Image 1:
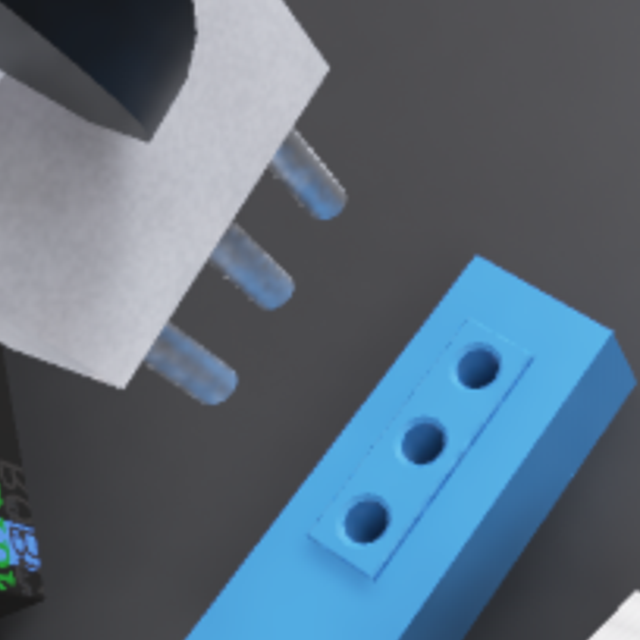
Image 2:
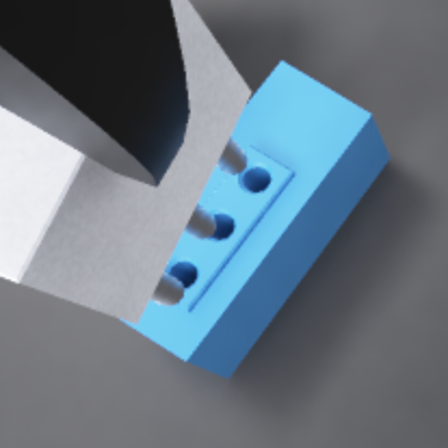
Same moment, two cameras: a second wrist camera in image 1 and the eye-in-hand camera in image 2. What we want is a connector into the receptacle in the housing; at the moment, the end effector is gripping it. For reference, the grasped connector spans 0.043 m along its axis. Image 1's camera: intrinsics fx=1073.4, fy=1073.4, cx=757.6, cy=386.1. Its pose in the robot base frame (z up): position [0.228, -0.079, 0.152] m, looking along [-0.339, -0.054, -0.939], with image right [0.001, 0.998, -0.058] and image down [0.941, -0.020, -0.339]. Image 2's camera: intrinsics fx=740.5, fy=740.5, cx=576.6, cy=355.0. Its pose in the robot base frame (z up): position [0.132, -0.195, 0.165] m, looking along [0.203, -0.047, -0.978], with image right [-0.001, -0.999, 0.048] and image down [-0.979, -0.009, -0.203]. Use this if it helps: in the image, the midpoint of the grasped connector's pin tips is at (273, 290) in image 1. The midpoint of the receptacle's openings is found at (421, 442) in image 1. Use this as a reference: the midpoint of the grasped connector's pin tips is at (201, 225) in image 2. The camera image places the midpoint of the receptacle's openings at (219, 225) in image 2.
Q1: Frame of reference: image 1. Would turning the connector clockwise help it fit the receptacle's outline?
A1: Yes.
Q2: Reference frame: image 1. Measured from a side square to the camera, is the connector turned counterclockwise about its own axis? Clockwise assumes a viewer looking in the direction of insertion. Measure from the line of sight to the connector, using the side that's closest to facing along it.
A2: Yes
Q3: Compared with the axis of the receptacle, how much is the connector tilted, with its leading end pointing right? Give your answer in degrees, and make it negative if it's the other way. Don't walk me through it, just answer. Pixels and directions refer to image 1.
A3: 3
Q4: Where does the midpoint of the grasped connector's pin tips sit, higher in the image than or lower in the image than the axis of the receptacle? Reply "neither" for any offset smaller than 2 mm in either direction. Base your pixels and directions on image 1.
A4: Higher
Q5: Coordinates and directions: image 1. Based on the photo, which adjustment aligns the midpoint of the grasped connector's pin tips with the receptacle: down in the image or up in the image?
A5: Down
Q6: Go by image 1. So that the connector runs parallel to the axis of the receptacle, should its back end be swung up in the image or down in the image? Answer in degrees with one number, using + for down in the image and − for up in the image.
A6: 4
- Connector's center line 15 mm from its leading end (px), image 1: (193, 216)
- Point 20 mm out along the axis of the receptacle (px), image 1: (357, 390)
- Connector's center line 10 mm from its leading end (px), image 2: (175, 205)
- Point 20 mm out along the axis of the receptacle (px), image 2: (170, 181)
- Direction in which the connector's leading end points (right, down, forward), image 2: [-0.10, 0.13, 0.99]
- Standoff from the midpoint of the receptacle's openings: 25.3 mm
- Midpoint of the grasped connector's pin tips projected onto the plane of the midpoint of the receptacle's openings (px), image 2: (259, 273)
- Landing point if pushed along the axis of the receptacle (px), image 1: (365, 371)
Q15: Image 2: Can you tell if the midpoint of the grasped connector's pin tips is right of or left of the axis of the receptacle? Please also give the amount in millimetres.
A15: Right, 8.7 mm
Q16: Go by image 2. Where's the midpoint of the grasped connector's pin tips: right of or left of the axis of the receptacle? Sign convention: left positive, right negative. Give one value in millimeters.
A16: -8.7
